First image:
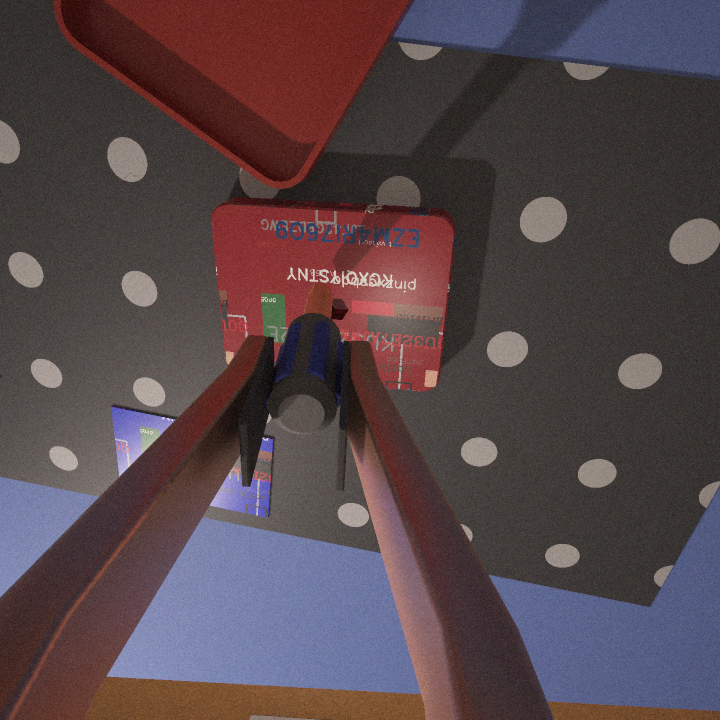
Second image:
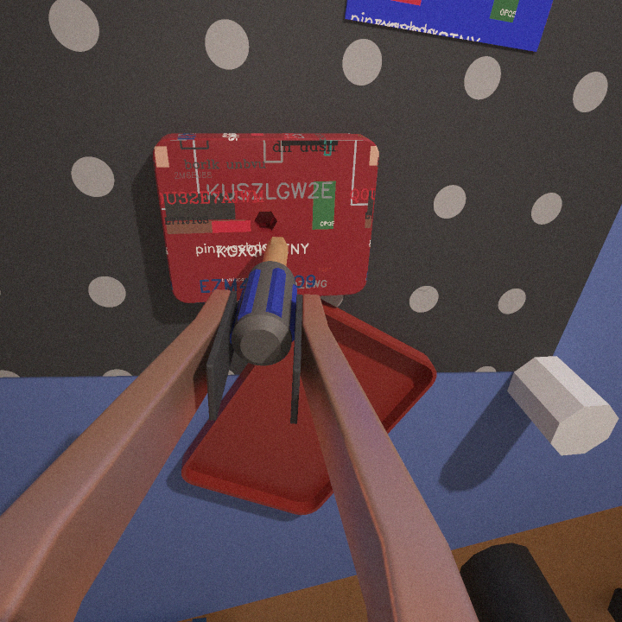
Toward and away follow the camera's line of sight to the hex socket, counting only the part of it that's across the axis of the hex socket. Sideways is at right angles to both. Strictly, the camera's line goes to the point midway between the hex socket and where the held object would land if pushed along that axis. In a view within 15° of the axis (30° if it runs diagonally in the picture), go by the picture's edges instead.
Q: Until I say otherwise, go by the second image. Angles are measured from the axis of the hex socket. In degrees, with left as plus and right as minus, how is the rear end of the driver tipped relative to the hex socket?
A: +8.5°
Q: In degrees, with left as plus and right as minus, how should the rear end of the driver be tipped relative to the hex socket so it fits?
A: -8.5°
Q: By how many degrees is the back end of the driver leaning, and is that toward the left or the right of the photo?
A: 8.5°, toward the left.
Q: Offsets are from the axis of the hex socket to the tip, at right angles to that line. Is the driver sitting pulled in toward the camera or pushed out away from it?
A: Pushed out away from the camera, 10 mm.
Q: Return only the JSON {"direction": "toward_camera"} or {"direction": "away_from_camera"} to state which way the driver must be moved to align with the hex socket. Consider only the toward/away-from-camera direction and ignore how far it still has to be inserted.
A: {"direction": "toward_camera"}
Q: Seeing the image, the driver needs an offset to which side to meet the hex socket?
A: The left
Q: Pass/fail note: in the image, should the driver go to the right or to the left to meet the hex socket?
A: To the left
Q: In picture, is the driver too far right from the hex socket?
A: Yes
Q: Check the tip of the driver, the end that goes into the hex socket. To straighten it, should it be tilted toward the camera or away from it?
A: Toward the camera
